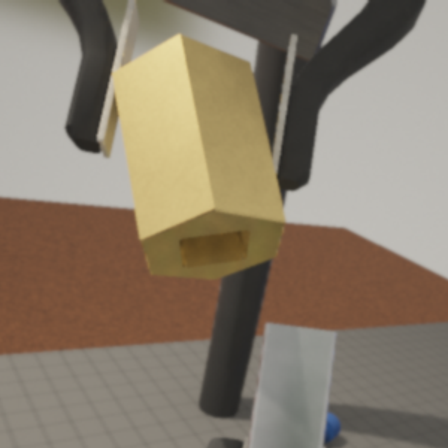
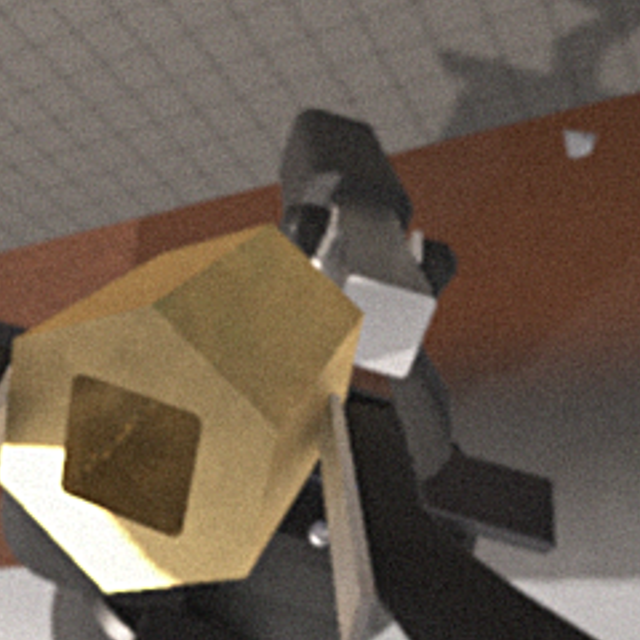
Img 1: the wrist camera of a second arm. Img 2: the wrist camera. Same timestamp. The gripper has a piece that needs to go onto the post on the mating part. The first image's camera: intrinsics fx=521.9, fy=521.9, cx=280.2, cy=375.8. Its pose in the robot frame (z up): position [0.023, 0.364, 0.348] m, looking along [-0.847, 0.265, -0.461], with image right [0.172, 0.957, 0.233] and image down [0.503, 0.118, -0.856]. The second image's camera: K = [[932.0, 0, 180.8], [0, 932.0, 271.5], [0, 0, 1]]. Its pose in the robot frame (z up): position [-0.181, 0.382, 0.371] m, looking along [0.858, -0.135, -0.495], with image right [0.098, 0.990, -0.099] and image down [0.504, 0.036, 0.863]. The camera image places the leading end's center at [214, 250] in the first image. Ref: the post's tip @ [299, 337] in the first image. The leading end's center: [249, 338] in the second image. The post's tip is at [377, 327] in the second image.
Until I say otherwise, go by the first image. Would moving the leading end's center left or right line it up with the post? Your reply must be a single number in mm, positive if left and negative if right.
-18

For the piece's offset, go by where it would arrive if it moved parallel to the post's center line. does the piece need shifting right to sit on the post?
yes

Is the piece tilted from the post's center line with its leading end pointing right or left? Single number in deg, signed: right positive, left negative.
+19

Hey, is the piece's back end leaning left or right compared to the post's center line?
left

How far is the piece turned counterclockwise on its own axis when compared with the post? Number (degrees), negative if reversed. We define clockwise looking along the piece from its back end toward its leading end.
+7
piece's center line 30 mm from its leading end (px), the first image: [188, 113]
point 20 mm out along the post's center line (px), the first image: [312, 238]
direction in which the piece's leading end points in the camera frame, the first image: [0.20, 0.96, -0.18]
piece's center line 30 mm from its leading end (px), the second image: [146, 437]
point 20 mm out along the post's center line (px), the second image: [397, 395]
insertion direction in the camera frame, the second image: [0.08, -0.36, 0.93]
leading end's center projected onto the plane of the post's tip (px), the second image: [250, 293]
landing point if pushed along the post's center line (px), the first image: [202, 323]
